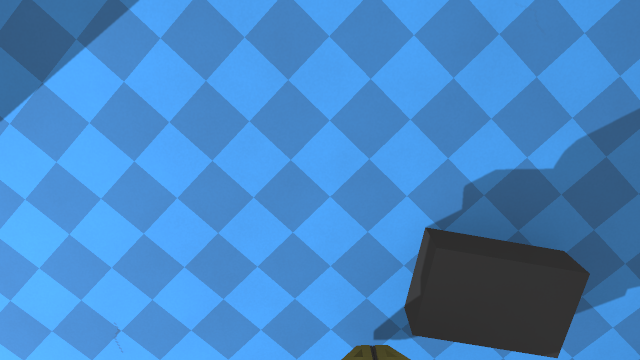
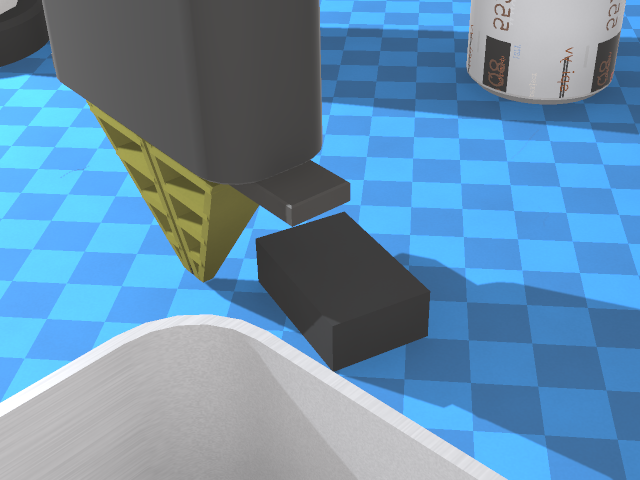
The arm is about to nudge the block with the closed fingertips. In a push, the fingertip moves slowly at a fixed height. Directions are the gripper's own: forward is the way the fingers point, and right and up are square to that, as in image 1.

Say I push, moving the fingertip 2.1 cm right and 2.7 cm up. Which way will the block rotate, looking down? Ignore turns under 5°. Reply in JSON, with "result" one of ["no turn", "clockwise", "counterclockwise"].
{"result": "clockwise"}

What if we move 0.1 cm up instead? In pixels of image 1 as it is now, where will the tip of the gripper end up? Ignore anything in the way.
(372, 348)
